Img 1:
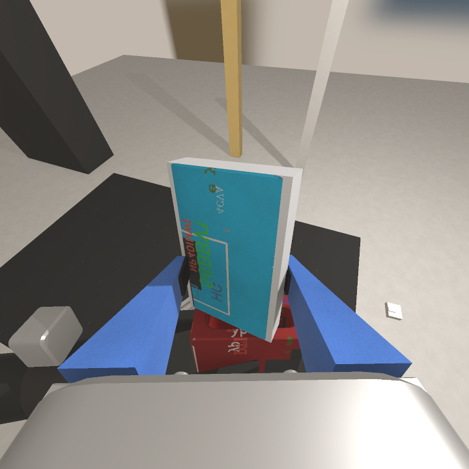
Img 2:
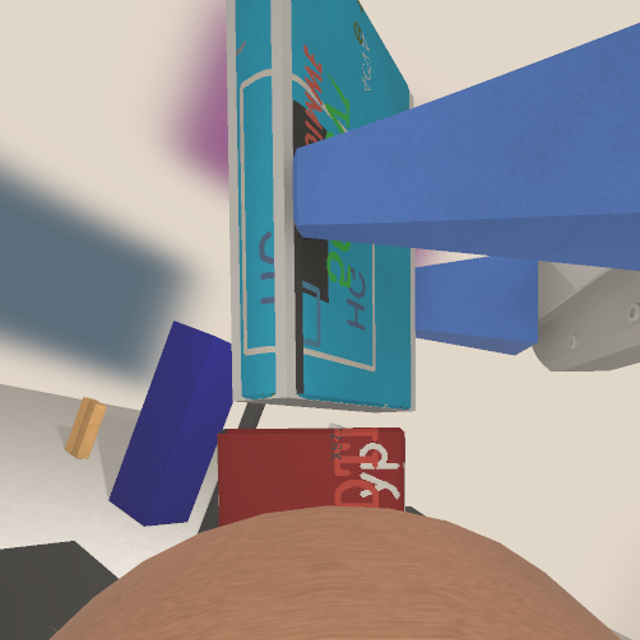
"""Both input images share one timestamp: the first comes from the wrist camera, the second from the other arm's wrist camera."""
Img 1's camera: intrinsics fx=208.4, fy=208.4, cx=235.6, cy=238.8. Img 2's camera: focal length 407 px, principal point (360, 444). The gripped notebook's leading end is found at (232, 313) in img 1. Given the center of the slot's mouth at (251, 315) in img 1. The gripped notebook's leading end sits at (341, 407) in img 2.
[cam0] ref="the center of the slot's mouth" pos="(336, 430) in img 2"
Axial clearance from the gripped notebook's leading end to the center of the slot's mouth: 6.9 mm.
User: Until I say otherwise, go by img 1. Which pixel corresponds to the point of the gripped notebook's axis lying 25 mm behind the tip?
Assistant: (231, 291)
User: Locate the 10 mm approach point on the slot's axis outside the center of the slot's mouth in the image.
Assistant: (251, 307)
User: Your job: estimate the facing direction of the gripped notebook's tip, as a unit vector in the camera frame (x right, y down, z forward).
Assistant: [0.01, 0.86, 0.51]
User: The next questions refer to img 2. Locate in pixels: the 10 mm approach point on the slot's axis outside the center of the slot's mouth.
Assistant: (335, 401)
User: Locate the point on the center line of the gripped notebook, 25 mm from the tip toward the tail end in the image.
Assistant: (341, 325)
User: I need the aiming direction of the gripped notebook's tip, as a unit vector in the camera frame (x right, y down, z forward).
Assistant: [0.01, 1.00, 0.02]
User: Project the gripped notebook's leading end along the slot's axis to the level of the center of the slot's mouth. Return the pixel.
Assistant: (342, 429)
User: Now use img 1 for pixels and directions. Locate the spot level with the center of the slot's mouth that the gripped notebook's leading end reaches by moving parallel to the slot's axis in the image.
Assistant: (232, 319)
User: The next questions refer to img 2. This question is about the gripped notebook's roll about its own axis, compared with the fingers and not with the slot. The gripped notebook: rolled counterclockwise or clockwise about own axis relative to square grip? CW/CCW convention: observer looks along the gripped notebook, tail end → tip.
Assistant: Clockwise
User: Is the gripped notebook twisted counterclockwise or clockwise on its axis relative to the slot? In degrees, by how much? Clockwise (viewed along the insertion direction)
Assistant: 29.1 degrees clockwise
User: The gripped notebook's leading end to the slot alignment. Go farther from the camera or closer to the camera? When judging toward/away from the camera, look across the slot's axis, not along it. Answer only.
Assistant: Farther
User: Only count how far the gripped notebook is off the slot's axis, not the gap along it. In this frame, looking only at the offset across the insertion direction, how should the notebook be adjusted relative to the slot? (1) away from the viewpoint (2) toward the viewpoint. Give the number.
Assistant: 1
